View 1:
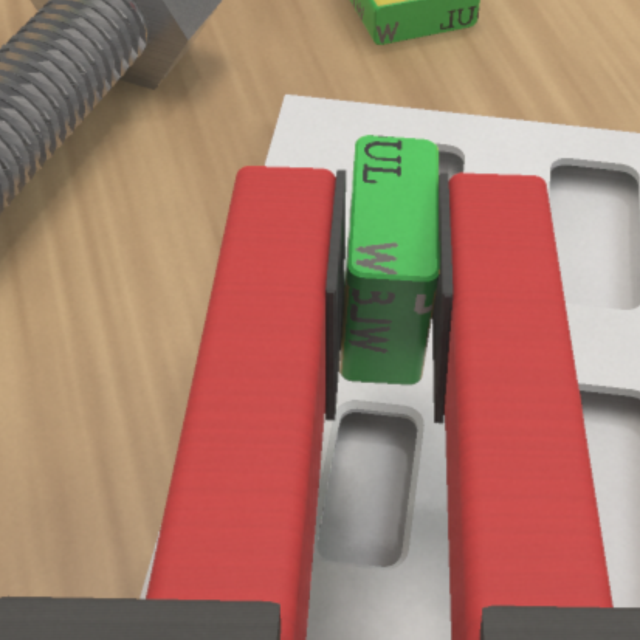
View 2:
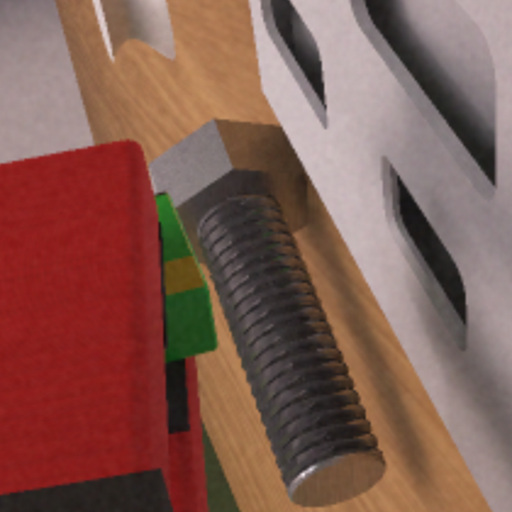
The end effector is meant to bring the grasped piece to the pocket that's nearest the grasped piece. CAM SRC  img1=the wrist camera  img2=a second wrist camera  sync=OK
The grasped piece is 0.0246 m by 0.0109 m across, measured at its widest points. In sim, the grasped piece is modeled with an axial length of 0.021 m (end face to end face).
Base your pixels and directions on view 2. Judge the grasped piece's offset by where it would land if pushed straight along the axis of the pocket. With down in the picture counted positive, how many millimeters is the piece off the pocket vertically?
-6 mm

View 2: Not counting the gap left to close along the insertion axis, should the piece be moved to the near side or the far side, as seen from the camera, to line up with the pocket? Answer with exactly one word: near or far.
near

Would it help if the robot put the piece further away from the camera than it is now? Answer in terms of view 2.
No

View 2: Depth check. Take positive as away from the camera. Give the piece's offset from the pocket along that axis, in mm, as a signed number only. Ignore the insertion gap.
+6

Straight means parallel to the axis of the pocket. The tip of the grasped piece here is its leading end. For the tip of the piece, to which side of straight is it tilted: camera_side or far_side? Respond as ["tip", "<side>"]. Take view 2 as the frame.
["tip", "far_side"]

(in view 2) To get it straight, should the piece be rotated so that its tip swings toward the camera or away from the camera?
Toward the camera

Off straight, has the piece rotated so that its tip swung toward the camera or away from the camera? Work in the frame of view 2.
Away from the camera

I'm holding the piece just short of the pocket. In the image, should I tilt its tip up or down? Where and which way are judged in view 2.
Up

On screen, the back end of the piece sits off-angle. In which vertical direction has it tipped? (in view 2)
Up
